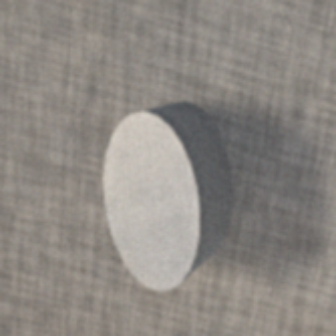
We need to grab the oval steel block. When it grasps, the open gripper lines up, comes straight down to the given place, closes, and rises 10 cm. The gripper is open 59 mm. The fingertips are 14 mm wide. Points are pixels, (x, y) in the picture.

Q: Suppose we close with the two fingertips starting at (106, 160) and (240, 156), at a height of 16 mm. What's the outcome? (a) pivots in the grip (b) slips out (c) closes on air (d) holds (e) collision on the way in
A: d
